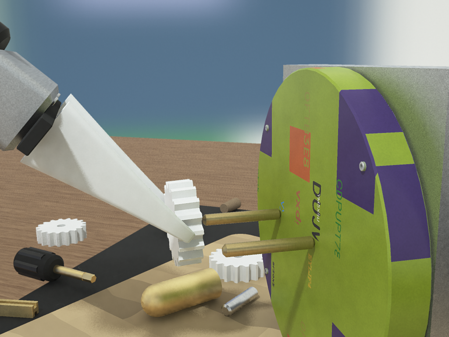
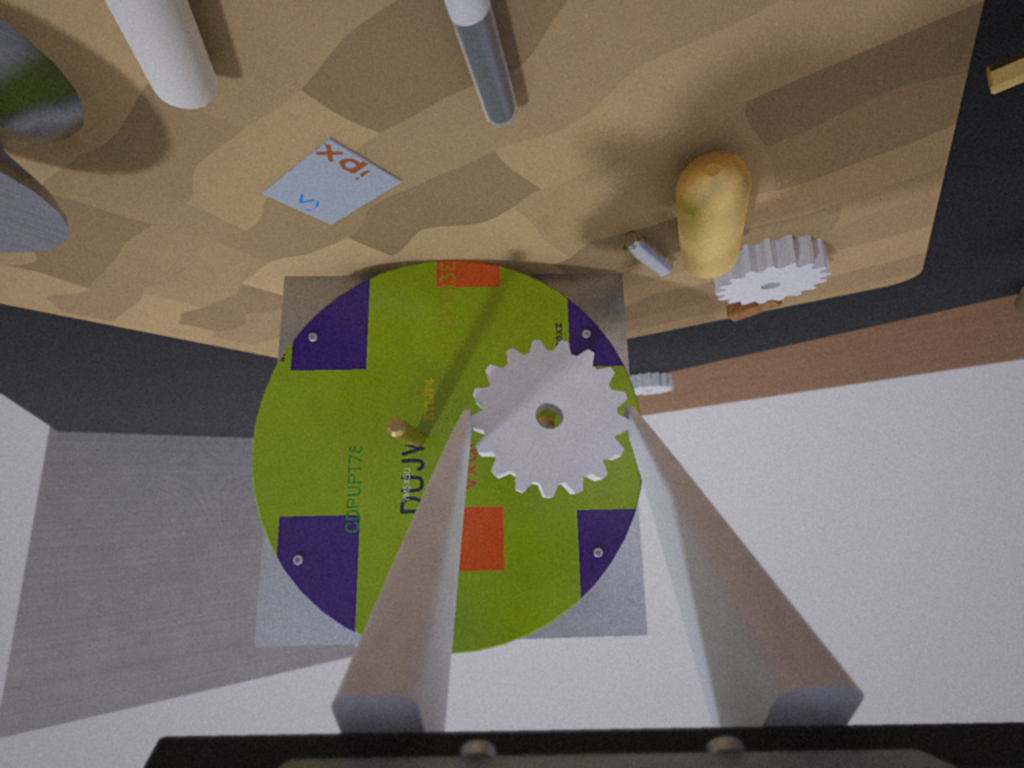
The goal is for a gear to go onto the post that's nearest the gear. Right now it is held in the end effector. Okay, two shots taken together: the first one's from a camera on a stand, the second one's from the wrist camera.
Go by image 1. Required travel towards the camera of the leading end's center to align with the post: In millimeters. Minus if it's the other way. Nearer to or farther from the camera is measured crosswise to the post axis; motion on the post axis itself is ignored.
0

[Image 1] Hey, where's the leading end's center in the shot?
(194, 220)

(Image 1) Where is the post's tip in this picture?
(202, 220)

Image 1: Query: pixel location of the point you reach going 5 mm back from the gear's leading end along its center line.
(186, 221)

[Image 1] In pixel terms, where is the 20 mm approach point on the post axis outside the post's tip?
(170, 222)

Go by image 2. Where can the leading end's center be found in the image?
(547, 422)

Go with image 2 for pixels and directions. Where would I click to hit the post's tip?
(545, 424)

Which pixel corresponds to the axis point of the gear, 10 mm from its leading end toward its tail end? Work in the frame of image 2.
(548, 417)

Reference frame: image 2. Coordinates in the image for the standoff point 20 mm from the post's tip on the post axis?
(551, 416)

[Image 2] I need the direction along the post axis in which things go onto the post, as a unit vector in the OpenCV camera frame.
[-0.03, 0.20, 0.98]

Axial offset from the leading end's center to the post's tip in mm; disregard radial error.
5 mm

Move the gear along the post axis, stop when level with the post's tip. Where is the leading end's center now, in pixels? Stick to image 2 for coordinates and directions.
(545, 424)

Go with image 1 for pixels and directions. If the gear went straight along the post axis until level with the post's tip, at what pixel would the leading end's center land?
(202, 220)

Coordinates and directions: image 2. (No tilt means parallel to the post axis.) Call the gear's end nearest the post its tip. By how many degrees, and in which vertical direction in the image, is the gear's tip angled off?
2° down

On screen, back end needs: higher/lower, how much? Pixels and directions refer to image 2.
Lower, 2°
